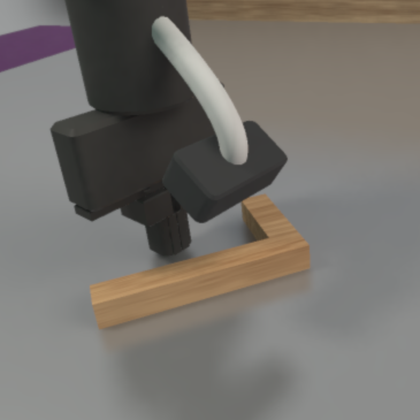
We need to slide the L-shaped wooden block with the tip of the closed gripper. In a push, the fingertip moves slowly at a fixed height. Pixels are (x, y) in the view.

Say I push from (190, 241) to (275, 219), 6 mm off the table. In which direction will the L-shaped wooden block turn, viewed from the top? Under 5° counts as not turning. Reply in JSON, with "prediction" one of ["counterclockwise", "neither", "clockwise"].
{"prediction": "clockwise"}
